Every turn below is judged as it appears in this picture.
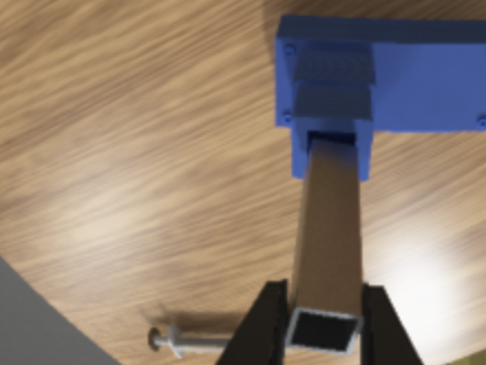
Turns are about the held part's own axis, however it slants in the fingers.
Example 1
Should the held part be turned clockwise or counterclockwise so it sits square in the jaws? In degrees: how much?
counterclockwise, 10 degrees
